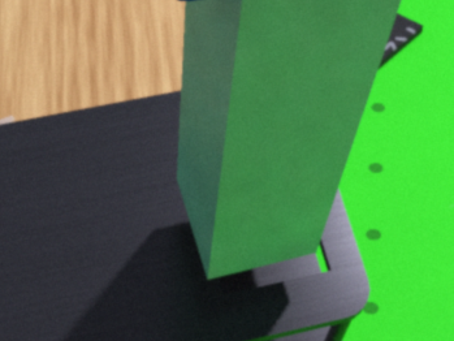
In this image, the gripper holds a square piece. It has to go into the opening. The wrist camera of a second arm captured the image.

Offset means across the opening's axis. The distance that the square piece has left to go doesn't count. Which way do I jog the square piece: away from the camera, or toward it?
away

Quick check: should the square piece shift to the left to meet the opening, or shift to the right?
It should shift to the right.

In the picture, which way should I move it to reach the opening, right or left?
right
